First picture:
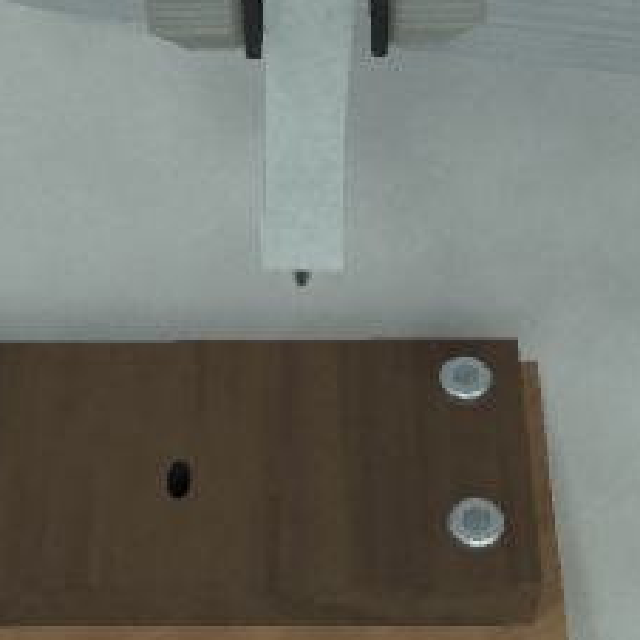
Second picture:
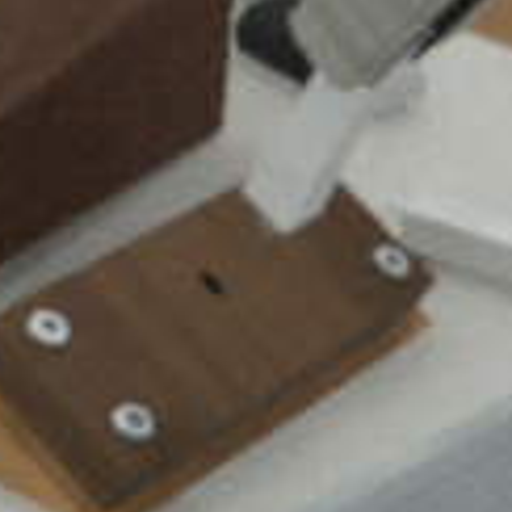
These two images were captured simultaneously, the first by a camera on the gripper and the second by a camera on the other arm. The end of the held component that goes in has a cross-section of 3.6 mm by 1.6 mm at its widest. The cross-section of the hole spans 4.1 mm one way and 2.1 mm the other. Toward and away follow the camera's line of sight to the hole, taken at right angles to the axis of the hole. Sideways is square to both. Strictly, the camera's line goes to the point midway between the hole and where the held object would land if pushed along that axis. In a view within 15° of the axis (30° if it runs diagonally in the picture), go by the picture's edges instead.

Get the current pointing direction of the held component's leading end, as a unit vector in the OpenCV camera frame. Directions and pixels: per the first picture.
[-0.01, 0.60, 0.80]
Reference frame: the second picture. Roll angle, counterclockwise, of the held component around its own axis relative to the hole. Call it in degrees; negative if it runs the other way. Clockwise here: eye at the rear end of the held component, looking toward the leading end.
0
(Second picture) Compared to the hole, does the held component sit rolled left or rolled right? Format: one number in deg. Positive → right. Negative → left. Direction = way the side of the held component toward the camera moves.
0
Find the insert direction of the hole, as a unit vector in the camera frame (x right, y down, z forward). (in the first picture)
[0.02, 0.63, 0.78]
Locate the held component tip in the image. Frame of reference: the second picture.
(264, 228)
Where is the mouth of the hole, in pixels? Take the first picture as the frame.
(178, 479)
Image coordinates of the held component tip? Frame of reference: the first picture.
(301, 269)
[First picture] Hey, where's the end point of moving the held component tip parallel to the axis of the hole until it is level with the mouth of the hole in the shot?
(306, 429)
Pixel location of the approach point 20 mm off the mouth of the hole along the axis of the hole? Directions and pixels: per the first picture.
(159, 349)
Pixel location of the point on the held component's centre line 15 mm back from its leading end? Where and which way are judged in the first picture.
(304, 146)
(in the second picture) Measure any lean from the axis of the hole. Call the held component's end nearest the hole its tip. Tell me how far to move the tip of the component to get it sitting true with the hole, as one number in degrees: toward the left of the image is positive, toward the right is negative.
3°
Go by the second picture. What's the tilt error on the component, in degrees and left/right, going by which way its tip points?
3° right
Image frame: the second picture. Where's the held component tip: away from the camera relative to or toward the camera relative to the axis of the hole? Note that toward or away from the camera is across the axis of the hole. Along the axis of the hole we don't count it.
Toward
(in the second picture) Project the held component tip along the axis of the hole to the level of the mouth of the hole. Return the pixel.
(182, 349)
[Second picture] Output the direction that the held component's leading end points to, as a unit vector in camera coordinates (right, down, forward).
[-0.28, 0.50, 0.82]
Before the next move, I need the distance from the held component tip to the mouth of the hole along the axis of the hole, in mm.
23.4
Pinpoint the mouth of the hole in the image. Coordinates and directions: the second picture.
(212, 284)
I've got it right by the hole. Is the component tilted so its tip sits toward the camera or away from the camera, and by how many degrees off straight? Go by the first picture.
Tip away from the camera, 2°
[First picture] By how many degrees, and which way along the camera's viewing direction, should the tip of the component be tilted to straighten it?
2° toward the camera
